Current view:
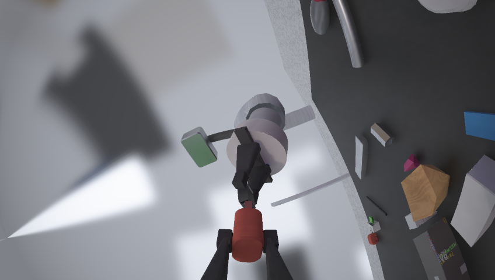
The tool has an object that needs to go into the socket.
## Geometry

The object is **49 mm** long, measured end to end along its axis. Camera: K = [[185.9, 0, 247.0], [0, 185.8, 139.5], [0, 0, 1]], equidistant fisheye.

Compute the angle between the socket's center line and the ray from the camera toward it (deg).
50.3 degrees

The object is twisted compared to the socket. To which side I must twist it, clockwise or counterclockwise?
Counterclockwise

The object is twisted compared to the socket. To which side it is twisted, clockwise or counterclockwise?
Clockwise

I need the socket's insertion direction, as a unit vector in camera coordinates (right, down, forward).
[-0.11, -0.49, 0.86]

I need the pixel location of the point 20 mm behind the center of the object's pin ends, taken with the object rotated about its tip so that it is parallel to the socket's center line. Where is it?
x=250, y=225

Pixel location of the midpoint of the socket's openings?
x=247, y=205

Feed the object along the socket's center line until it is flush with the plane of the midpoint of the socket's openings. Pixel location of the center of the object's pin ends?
x=246, y=200

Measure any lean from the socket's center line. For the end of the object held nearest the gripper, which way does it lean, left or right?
left

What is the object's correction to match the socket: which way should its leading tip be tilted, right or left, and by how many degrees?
Left, 5.7 degrees

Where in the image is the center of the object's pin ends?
x=247, y=206

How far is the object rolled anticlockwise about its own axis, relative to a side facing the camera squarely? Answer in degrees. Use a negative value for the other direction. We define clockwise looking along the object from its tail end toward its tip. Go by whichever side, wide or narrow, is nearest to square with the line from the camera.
-3.8

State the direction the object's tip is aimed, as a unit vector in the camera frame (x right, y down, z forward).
[0.01, -0.36, 0.93]

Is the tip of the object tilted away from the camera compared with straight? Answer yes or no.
yes

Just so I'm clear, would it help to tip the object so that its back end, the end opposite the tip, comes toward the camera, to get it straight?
No

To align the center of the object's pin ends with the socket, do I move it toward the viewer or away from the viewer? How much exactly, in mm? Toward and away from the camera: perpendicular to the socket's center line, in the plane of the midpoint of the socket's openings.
away, 7.9 mm

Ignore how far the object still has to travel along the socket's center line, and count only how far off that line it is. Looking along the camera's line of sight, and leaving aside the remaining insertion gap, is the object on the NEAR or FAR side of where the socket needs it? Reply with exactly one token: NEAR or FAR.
NEAR

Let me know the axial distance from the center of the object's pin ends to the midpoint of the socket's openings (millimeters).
8.1 mm
